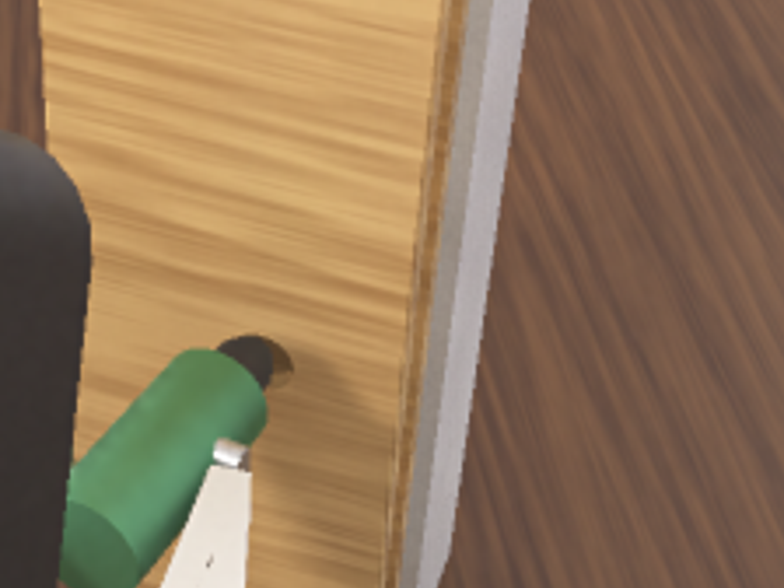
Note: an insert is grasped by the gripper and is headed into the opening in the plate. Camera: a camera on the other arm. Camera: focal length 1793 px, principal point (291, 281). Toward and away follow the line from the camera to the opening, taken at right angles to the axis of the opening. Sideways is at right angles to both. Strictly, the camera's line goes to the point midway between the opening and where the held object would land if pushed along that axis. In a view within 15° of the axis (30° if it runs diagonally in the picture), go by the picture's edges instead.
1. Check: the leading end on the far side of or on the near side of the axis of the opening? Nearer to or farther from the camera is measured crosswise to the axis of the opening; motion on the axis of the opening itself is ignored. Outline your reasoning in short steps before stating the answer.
Leading end at (255, 351), opening at (259, 362)
Gap along the axis ≈ 2.0 mm
Pushed straight in, it lands at (261, 340)
Its miss has a component of 19.6 px to the near side
Scale that way ≈ 6.12 px/mm
Offset = 19.6 / 6.12 = 3.2 mm
So: near side

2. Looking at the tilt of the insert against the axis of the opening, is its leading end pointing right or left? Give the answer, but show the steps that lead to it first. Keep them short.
Leading end at (255, 351)
30 mm back along its center line: (117, 512)
If it were straight, that would be at (153, 536)
The difference has a component of 43.8 px left
At about 9.87 px/mm, that's 43.8 / 9.87 = 4.4 mm
Its rear end leans asin(4.4 / 30) = 8° that way, so its leading end points right
So: right
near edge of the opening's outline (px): (272, 340)
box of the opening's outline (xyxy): [226, 334, 293, 389]
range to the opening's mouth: 20.7 cm
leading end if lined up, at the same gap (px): (253, 373)
